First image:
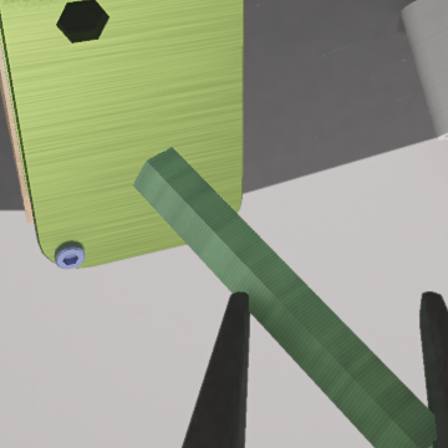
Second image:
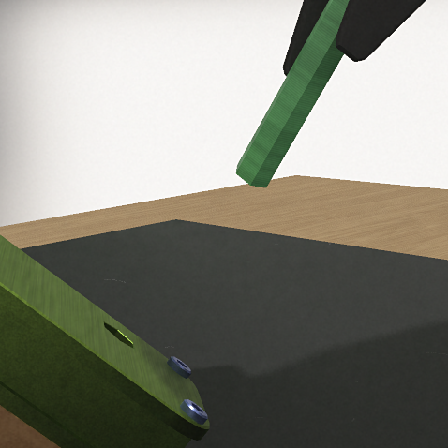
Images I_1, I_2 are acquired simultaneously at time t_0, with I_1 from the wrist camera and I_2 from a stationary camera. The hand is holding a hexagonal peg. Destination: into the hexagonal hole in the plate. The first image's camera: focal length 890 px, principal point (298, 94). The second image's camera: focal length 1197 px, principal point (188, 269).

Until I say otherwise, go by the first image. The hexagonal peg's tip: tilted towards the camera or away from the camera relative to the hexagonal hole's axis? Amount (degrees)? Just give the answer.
towards, 18°
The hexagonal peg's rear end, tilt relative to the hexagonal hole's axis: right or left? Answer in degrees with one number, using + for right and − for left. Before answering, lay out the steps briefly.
Tip at (157, 170)
30 mm back along its center line: (312, 333)
If it were straight, that would be at (226, 341)
The difference has a component of 87.4 px right
At about 9.1 px/mm, that's 87.4 / 9.1 = 9.6 mm
Its rear end leans asin(9.6 / 30) = 19° that way, so its tip points left
Answer: 19
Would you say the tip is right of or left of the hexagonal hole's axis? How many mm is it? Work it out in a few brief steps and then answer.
Tip at (157, 170), hexagonal hole at (83, 21)
Gap along the axis ≈ 43.1 mm
Pushed straight in, it lands at (94, 15)
Its miss has a component of 13.1 px right
Scale that way ≈ 6.07 px/mm
Offset = 13.1 / 6.07 = 2.2 mm
Answer: right, 2.2 mm
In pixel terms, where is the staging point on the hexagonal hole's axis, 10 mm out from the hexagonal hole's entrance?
(94, 51)
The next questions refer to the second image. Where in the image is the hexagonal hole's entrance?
(119, 335)
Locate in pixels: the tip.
(251, 176)
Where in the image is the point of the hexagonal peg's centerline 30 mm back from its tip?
(321, 53)
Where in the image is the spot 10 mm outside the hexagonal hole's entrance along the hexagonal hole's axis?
(148, 298)
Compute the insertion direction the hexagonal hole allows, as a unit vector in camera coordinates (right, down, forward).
[-0.62, 0.78, 0.10]
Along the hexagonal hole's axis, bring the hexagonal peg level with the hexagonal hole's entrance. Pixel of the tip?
(122, 339)
